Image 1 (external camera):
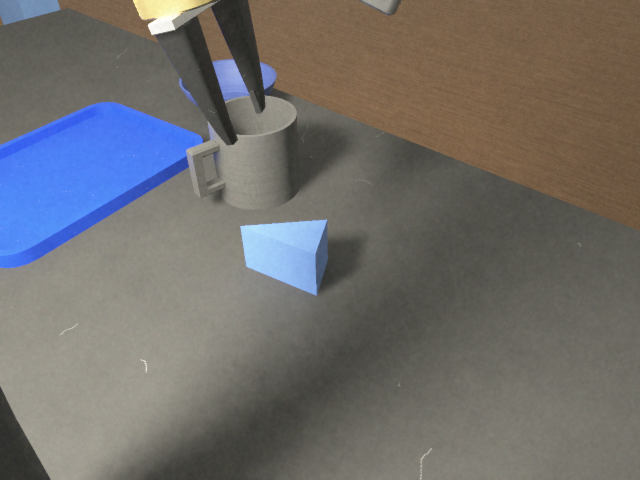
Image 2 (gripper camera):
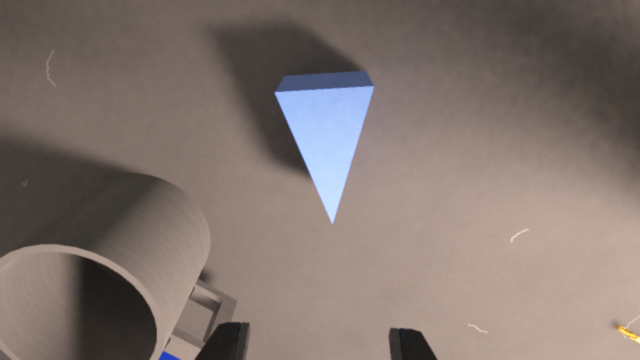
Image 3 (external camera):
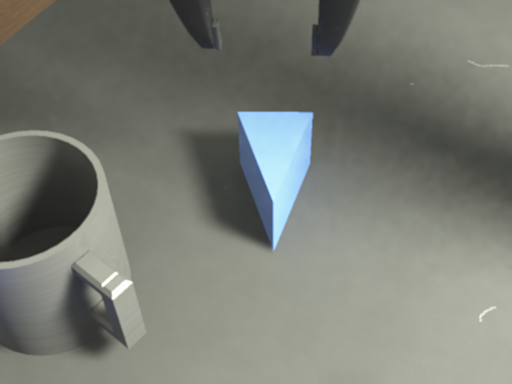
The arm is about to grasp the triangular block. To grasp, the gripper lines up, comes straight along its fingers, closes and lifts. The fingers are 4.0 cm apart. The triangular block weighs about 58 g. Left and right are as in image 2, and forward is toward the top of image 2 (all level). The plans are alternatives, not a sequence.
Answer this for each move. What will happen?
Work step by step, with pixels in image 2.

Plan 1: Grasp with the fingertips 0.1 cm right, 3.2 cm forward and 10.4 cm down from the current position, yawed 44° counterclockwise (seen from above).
Open fingertips: [297, 150] and [358, 96]
Their height above the table: 2.9 cm
Way in: a finger hits the triangular block at [366, 108].
Answer: A finger hits the triangular block on the way in.

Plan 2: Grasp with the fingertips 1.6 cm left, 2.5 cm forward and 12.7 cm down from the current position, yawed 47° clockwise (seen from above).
Open fingertips: [271, 97] and [320, 151]
Their height above the table: 0.6 cm
Way in: a finger hits the triangular block at [321, 190].
Answer: A finger hits the triangular block on the way in.

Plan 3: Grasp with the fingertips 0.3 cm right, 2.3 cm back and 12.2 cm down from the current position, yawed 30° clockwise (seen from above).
Open fingertips: [299, 192] and [358, 224]
Their height above the table: 1.1 cm
Way in: clear.
Between the pads: nothing. They close 0.6 cm to the side of it.
Answer: The fingers miss it, and close on air.

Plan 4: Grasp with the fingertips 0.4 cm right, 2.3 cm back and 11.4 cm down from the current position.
Open fingertips: [295, 214] and [367, 216]
Their height above the table: 2.0 cm
Way in: clear.
Between the pads: nothing. They close 0.6 cm to the side of it.
Answer: The fingers miss it, and close on air.
